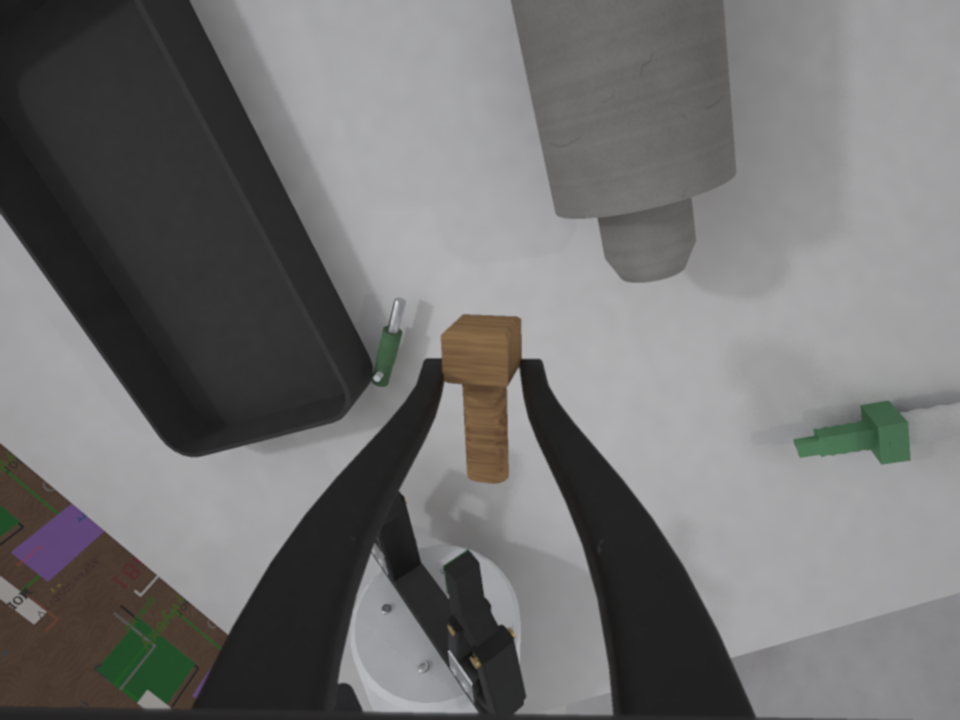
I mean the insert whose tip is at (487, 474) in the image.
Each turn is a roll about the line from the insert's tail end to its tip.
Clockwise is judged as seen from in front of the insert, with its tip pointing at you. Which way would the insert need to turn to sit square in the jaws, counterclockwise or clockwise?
Clockwise

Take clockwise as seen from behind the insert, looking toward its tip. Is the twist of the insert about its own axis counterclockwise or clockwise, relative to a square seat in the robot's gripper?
Clockwise

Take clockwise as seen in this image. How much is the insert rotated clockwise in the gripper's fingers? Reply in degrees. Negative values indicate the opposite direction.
15

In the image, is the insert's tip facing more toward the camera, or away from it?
Away
